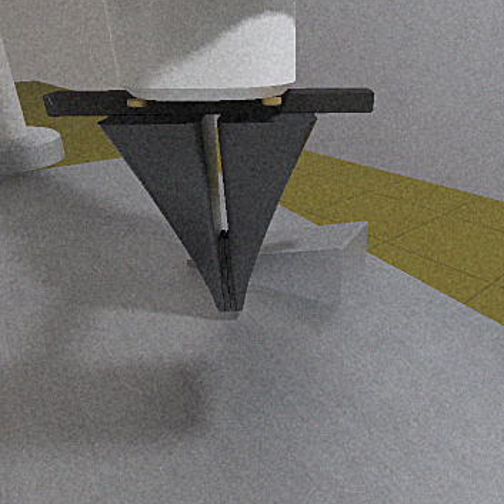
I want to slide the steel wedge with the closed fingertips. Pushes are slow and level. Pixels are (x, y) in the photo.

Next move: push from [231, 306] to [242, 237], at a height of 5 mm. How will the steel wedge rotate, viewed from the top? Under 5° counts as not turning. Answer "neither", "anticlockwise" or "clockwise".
clockwise
